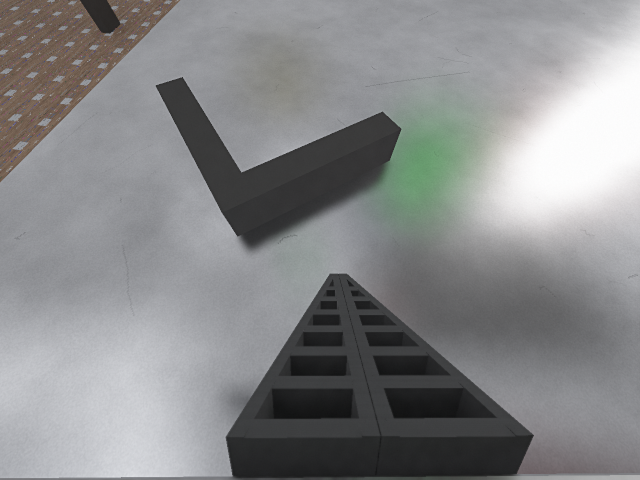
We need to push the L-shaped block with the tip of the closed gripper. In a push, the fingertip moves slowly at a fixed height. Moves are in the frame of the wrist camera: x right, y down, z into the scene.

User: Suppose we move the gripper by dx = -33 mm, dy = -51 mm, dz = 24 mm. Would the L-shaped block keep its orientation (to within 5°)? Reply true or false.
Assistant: true
